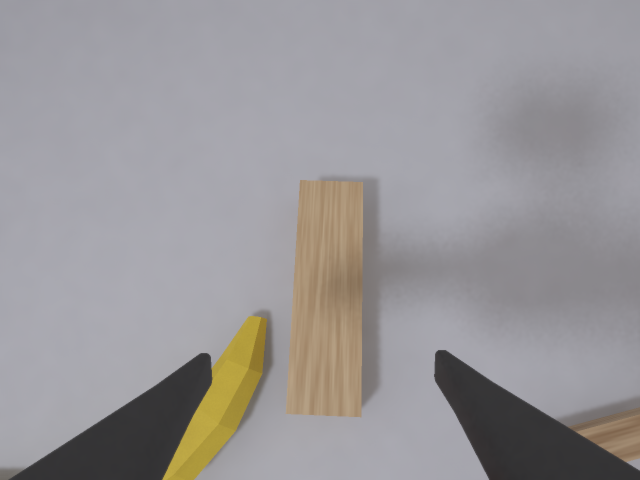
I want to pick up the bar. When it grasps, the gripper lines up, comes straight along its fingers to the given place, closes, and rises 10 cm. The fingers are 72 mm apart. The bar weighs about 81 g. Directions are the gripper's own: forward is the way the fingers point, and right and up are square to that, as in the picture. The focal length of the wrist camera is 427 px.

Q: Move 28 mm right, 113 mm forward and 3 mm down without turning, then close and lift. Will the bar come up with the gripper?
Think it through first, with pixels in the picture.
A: Open fingertips: (308, 277) and (431, 275)
Their height above the table: 14 mm
Way in: a finger hits the bar at (306, 294).
Answer: No

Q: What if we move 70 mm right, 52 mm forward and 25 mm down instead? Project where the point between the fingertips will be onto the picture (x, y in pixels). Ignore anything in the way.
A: (477, 360)

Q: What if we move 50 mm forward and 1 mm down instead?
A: (321, 313)

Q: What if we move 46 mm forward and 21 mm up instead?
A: (321, 268)

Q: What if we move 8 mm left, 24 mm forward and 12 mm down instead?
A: (302, 365)
